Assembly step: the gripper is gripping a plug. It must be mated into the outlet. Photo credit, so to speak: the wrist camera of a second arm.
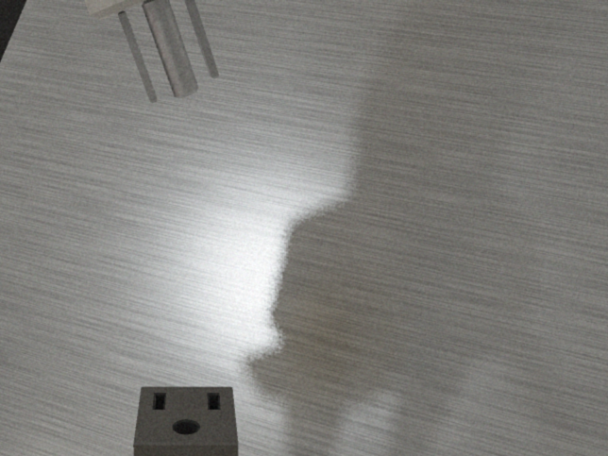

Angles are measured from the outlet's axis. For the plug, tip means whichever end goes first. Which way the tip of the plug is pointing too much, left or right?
It points too much to the right.
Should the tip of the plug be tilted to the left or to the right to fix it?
The tip should be tilted to the left.
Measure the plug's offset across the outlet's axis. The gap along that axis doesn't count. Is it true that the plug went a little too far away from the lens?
Yes
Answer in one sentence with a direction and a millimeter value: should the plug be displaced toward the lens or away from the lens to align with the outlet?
It should be displaced 4.4 mm toward the lens.
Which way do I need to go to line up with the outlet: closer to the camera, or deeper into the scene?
Closer to the camera.
